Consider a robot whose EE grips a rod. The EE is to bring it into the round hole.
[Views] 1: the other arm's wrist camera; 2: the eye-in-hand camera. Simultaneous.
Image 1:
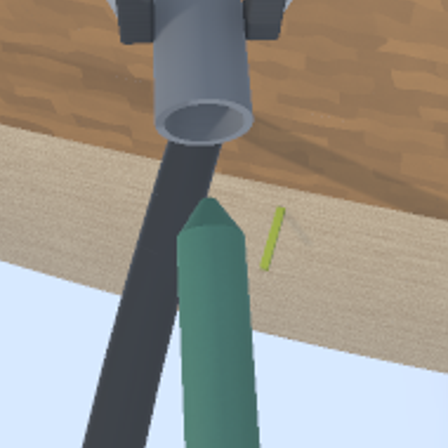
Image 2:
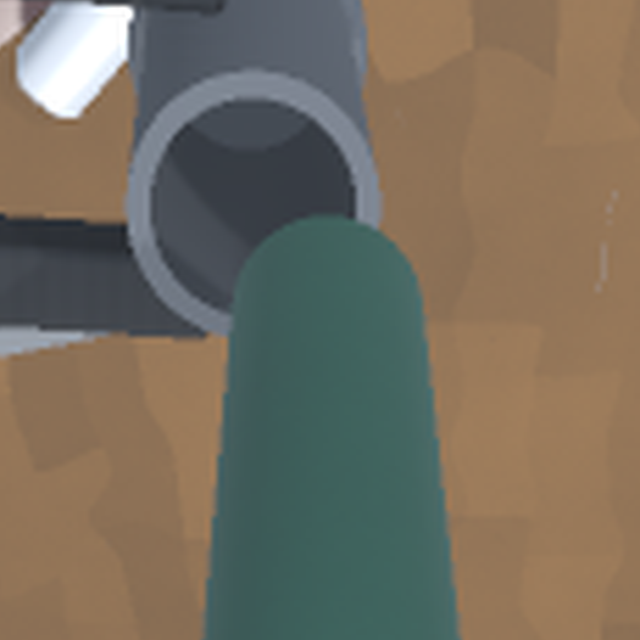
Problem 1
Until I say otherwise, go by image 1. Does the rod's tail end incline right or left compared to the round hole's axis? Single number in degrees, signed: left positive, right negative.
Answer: 0
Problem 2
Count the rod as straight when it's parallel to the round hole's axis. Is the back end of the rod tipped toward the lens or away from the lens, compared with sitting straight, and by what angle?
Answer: Toward the lens, 2°
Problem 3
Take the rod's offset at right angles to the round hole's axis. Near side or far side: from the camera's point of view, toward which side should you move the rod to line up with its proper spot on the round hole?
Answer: Near side
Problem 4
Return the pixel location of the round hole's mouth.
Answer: (204,123)
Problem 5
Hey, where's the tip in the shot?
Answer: (208,200)
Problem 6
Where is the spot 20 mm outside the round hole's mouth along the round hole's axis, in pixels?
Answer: (210,223)
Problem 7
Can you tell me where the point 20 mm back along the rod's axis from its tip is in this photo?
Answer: (214,303)
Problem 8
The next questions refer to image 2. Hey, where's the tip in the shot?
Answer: (327,277)
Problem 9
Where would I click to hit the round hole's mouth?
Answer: (253,211)
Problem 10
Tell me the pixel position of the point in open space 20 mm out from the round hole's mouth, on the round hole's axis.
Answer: (257,308)
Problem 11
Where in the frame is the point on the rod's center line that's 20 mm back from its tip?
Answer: (328,391)
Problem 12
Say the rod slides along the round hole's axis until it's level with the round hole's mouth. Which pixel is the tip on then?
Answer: (319,212)
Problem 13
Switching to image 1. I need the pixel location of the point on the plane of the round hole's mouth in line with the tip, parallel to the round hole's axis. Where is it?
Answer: (204,135)
